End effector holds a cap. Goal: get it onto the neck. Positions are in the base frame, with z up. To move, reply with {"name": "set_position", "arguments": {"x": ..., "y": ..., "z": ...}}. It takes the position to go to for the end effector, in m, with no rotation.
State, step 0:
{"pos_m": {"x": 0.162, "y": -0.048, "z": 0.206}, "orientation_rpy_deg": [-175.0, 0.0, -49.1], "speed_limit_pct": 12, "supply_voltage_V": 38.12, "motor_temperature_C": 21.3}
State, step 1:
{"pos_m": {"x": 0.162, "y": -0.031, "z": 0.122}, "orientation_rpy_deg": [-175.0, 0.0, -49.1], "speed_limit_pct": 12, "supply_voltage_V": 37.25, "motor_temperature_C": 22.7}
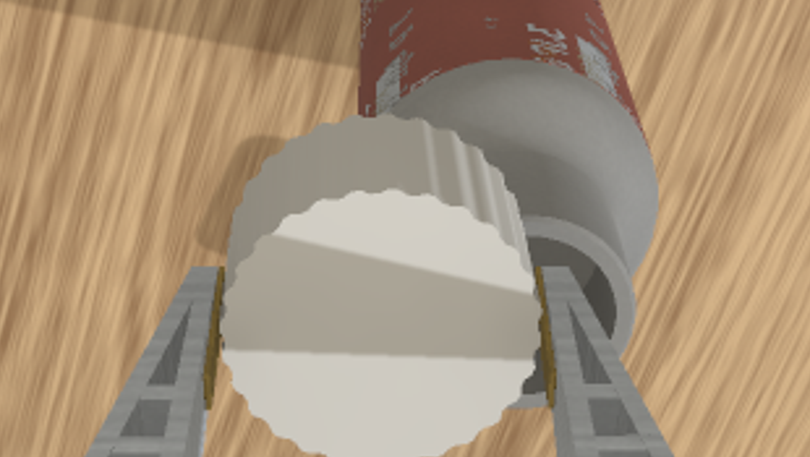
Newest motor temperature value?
22.7 C

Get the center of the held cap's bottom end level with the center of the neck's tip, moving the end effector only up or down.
{"name": "set_position", "arguments": {"x": 0.162, "y": -0.031, "z": 0.120}}

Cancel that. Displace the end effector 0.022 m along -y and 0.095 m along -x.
{"name": "set_position", "arguments": {"x": 0.067, "y": -0.053, "z": 0.122}}
